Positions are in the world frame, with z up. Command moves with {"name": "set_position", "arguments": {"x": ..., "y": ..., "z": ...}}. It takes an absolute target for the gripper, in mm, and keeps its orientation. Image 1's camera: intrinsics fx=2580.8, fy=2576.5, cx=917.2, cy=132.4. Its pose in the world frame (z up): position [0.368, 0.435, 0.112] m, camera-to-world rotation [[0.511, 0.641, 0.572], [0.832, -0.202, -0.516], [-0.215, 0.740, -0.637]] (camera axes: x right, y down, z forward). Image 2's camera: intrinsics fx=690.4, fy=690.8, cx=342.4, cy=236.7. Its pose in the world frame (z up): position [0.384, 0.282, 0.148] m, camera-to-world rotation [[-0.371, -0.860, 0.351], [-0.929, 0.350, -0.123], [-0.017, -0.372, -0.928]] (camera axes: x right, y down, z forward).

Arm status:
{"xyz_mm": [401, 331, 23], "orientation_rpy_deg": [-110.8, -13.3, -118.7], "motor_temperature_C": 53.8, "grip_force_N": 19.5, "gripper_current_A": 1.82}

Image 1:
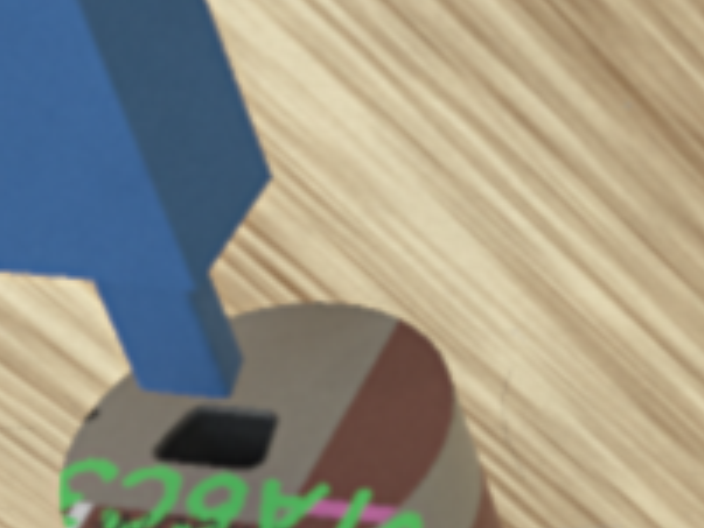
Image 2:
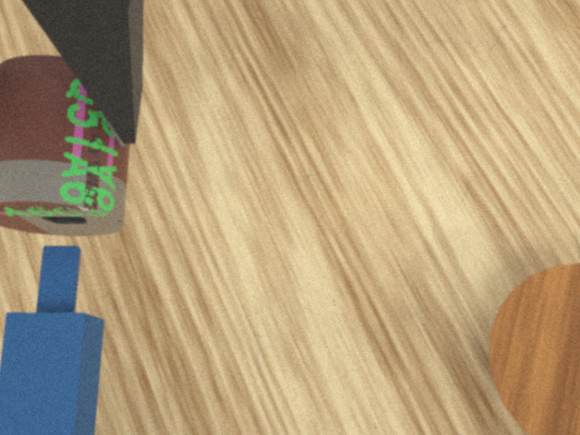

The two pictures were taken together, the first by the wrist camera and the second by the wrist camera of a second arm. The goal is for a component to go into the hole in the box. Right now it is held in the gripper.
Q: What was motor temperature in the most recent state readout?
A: 53.8 C
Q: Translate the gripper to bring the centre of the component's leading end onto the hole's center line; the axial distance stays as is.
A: {"name": "set_position", "arguments": {"x": 401, "y": 331, "z": 23}}
